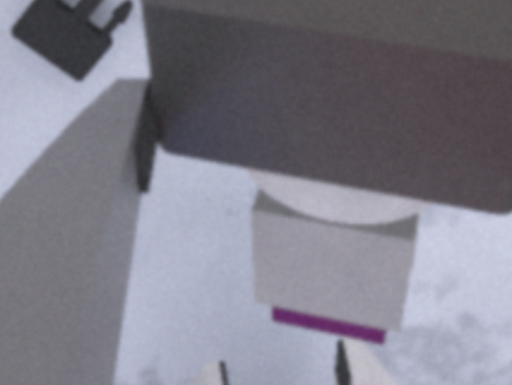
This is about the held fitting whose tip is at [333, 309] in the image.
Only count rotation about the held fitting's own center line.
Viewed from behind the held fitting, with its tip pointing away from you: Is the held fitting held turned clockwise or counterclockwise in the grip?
Clockwise
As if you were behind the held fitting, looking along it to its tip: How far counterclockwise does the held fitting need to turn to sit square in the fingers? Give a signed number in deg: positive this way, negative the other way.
15
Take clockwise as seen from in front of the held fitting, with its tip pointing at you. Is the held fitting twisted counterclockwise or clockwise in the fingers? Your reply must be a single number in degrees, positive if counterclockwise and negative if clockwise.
15
